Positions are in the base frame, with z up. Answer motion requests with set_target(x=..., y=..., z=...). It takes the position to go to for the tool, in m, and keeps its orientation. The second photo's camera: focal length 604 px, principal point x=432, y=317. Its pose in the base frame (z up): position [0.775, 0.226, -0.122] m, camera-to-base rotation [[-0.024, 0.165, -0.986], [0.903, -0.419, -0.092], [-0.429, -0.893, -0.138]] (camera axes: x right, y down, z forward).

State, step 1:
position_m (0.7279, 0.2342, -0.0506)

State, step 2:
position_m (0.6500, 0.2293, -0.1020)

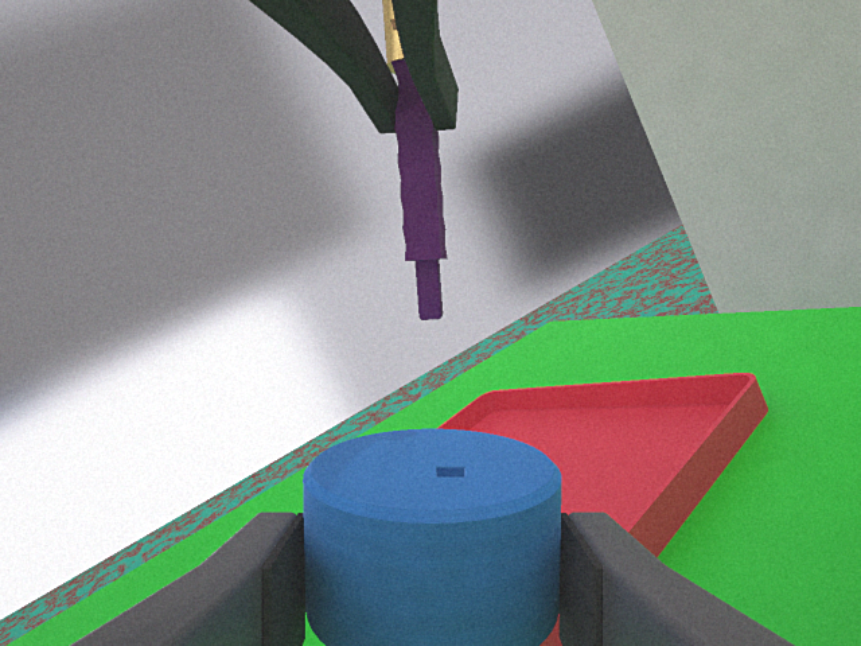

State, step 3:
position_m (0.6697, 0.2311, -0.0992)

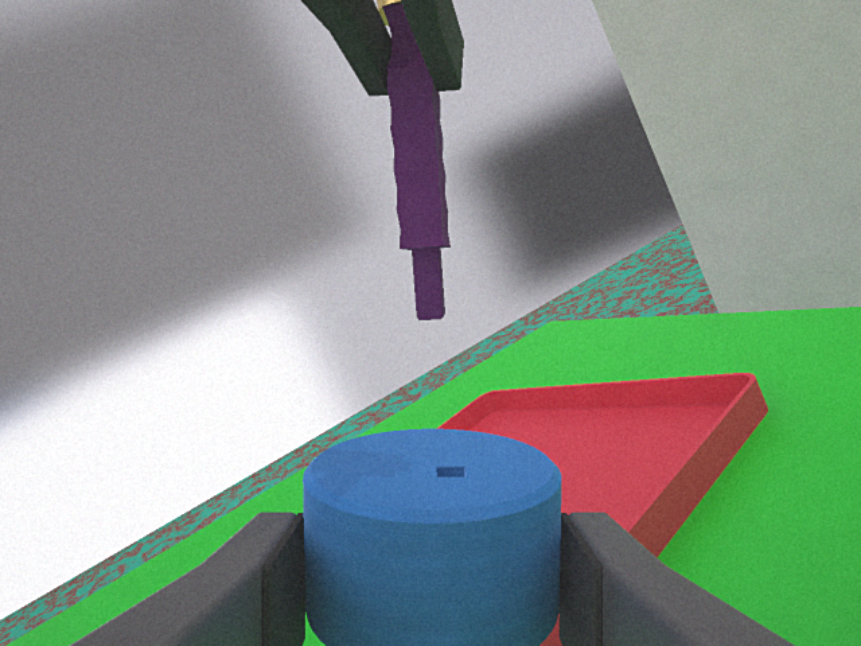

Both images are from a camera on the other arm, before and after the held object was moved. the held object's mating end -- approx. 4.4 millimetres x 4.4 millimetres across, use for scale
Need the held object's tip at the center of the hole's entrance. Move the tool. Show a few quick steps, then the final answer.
Now at (0.6697, 0.2311, -0.0992)
Move by (0.0021, -0.0081, -0.0251)
x: 0.6697 + 0.0021 = 0.6718
y: 0.2311 - 0.0081 = 0.2230
z: -0.0992 - 0.0251 = -0.1243
Answer: set_target(x=0.6718, y=0.2230, z=-0.1243)

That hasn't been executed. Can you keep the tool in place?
set_target(x=0.6697, y=0.2311, z=-0.0992)

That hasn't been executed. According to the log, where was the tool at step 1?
(0.7279, 0.2342, -0.0506)
